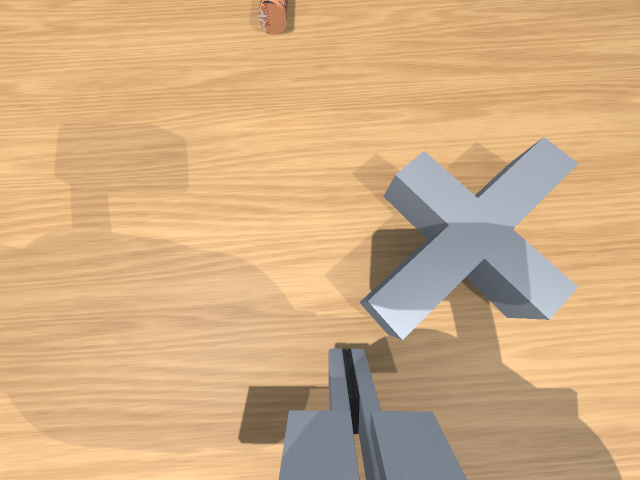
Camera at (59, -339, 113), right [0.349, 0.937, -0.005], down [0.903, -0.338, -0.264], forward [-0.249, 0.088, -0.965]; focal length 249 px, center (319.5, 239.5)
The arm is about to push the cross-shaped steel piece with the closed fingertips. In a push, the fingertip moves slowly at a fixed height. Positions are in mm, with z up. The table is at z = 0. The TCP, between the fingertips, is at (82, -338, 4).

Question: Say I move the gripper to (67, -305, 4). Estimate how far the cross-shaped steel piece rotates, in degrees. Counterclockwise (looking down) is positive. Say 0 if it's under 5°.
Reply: 0
